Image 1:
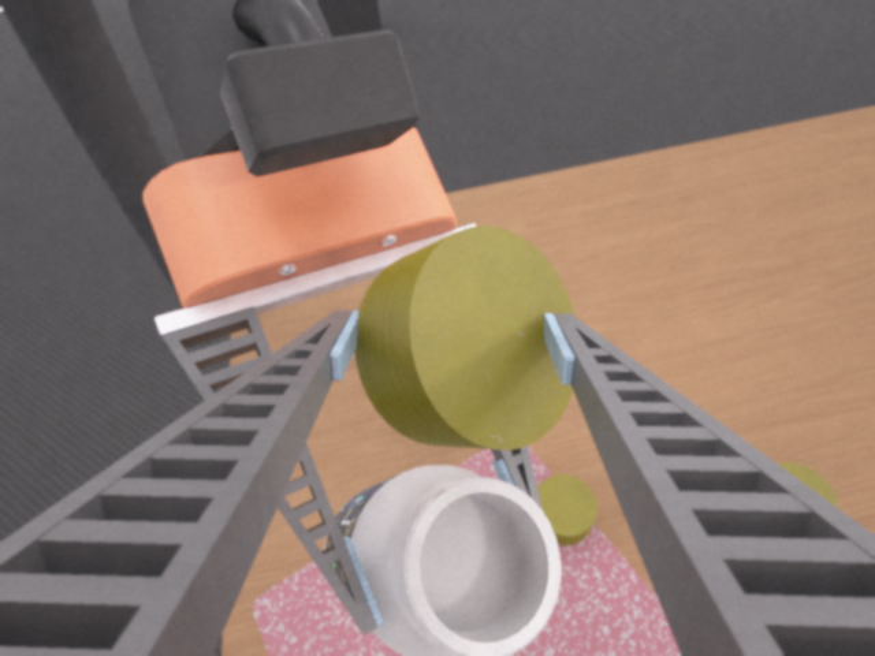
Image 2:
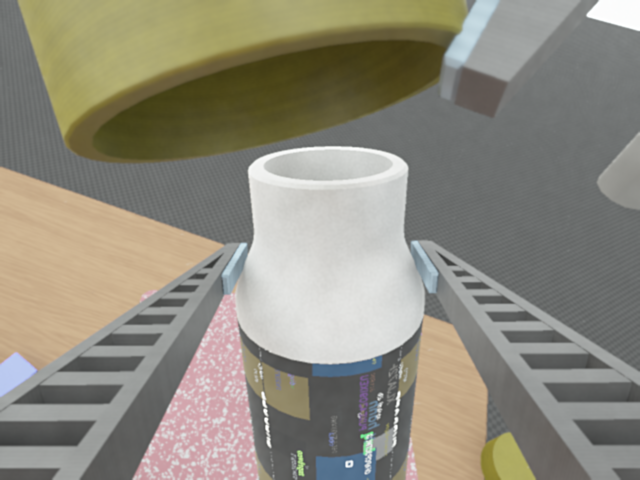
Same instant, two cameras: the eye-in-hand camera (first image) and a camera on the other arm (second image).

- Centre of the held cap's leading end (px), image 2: [278, 116]

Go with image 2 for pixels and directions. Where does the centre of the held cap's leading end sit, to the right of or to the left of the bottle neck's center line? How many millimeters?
Left, 8.8 mm

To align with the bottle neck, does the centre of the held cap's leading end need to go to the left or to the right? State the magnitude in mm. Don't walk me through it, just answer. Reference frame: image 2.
Right, 8.8 mm
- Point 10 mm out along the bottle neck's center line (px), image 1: [501, 566]

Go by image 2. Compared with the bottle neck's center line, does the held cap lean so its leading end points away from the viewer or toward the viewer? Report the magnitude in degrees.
Toward, 18°

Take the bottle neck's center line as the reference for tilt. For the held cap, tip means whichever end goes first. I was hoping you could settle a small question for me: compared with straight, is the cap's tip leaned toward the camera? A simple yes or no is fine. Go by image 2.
Yes

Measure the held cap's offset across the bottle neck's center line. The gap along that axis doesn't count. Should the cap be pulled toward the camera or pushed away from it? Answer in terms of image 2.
pushed

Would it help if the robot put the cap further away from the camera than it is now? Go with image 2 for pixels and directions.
Yes
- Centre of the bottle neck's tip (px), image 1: [486, 564]

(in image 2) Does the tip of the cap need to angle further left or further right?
Further left

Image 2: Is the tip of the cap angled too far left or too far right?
Too far right
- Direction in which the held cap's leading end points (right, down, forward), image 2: [0.25, 0.96, 0.13]
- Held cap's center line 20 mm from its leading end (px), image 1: [492, 337]
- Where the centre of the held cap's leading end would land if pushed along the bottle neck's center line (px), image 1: [421, 368]
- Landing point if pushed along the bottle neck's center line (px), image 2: [286, 248]
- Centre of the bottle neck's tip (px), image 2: [327, 162]
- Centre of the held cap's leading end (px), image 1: [441, 347]
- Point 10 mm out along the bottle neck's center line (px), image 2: [327, 126]

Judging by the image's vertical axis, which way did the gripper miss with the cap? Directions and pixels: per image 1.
Up
